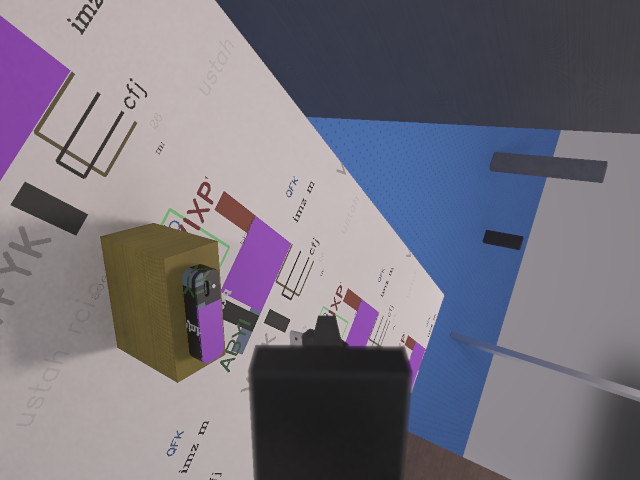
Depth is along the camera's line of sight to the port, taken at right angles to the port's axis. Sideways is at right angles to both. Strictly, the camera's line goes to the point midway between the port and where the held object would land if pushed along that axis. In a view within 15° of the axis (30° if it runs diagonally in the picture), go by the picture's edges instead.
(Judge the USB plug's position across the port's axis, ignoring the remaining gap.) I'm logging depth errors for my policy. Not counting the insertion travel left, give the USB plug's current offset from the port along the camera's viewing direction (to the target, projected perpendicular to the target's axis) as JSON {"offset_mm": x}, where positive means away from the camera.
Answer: {"offset_mm": -12}
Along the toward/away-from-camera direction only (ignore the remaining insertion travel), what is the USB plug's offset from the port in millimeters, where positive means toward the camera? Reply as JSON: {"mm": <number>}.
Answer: {"mm": 12}
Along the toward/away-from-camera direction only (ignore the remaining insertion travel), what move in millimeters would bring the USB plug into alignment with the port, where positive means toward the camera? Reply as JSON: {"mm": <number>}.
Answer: {"mm": -12}
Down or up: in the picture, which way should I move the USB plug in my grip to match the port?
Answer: up
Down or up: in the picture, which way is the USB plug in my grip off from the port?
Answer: down
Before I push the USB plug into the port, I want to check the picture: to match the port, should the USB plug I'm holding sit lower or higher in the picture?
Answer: higher
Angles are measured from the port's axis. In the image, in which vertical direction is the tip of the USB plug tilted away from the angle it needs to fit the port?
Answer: Down
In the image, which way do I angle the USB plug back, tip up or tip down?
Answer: Tip up
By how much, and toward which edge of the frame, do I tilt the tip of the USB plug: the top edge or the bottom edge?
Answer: 6° toward the top edge
